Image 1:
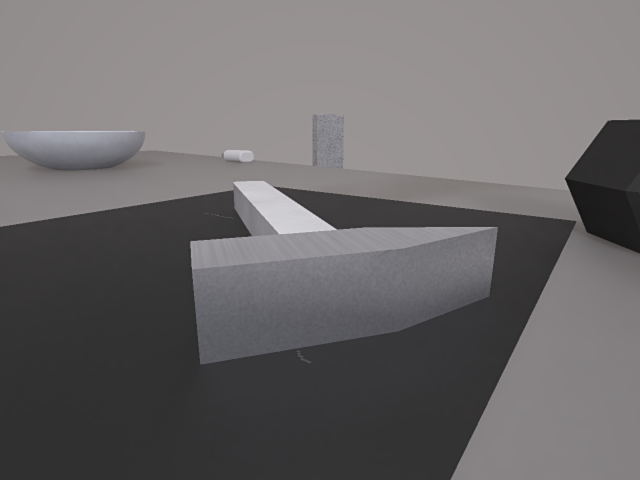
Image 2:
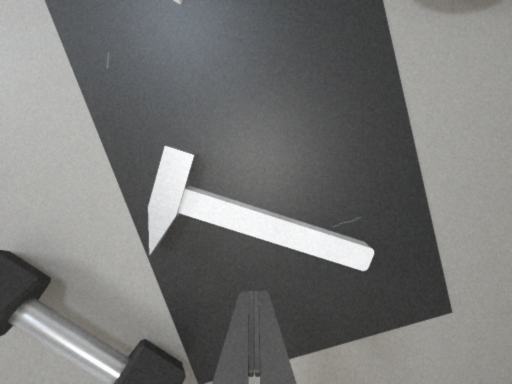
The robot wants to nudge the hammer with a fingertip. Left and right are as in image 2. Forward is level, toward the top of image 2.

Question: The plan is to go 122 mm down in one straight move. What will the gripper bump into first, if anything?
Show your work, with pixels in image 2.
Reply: Path of the gripper's tip: (254, 293) to (253, 216)
Height above the table: 157 mm to 35 mm
Nothing is in the way.
Answer: Nothing
